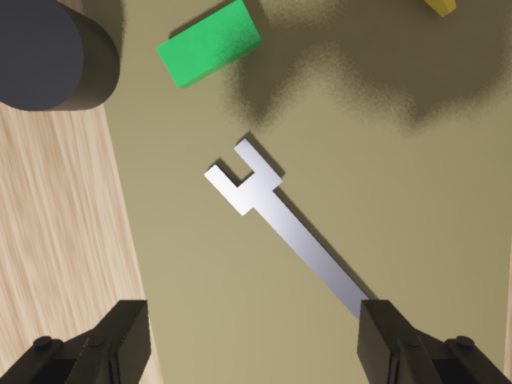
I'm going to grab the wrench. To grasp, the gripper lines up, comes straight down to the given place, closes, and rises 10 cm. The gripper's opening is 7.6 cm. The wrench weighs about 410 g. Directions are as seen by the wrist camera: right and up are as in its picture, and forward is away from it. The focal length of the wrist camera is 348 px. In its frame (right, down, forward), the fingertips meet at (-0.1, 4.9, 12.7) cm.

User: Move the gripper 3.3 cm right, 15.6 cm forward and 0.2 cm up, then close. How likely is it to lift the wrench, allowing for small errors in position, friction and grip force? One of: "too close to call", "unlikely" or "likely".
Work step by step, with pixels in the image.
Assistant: Open fingertips: (249, 250) and (342, 250)
Their height above the table: 0.5 cm
Way in: clear.
The fingers overlap it by 0.6 cm from their tips.
Width at the pads: 4.0 cm
Once gripped, the pads press on it head-on.
Weight: about 410 g
Center of mass: (309, 249), 0.2 cm horizontally from the middle of where it's gripped
The pads can hold that.
Answer: likely
